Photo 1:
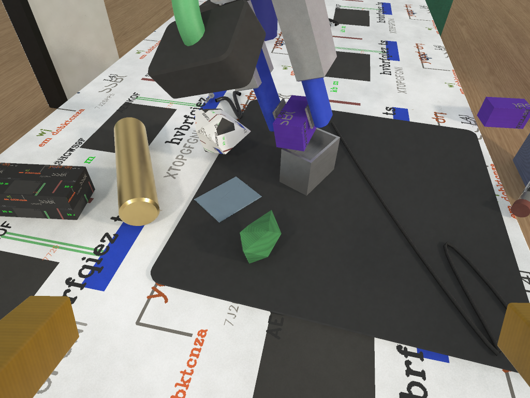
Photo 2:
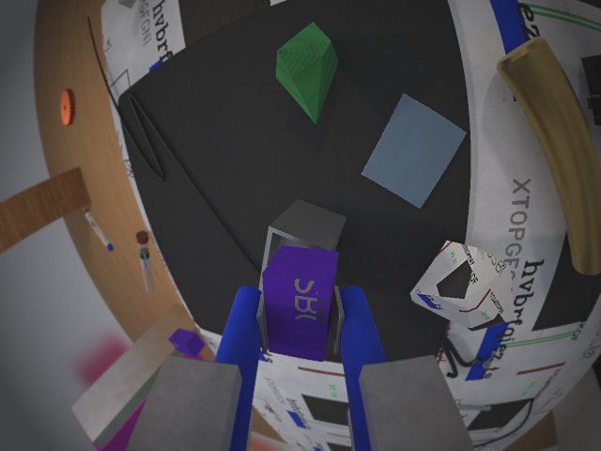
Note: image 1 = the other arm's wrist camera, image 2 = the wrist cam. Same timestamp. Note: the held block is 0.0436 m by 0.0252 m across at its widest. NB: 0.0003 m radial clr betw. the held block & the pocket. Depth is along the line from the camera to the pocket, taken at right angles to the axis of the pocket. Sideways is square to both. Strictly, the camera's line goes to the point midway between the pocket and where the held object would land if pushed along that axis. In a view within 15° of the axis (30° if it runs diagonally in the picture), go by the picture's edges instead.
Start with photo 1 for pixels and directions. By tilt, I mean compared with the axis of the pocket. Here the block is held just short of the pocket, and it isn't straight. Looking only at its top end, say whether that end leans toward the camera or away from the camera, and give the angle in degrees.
Toward the camera, 4°

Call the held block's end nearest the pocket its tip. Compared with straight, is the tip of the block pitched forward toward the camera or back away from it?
The tip is pitched back away from the camera.

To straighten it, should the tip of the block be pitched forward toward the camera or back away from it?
The tip should be pitched forward toward the camera.

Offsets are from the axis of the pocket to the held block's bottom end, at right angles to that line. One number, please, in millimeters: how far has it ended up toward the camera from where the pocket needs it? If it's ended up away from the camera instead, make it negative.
-3.1 mm

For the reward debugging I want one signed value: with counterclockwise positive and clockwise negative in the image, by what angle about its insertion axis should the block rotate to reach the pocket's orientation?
-14°

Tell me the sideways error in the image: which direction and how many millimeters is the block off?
Left, 12.1 mm

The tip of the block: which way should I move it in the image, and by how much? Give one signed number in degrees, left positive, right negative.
9°

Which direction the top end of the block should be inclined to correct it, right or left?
It should be inclined to the right.

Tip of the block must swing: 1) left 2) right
1
